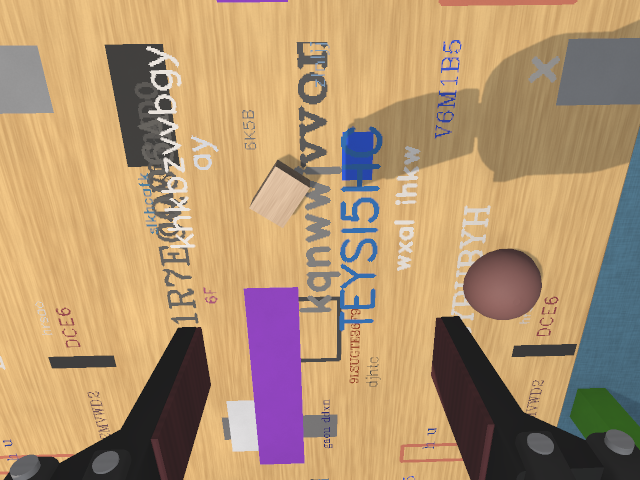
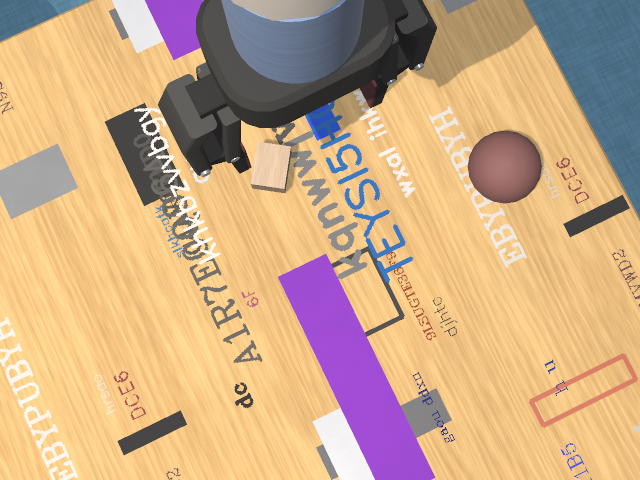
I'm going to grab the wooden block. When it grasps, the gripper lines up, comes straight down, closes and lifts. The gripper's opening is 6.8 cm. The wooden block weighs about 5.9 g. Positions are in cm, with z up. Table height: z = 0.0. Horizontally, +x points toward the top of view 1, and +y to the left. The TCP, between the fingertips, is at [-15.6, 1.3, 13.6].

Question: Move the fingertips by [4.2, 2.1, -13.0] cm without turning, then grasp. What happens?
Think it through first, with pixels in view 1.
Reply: Open fingertips: [212, 136] and [339, 132]
Their height above the table: 0.6 cm
Way in: clear.
Between the pads: nothing. They close 0.4 cm to the side of it.
Answer: The fingers miss it, and close on air.

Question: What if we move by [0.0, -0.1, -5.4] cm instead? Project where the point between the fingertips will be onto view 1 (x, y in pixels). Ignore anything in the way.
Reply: [320, 269]

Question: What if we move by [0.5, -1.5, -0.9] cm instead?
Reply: [366, 321]
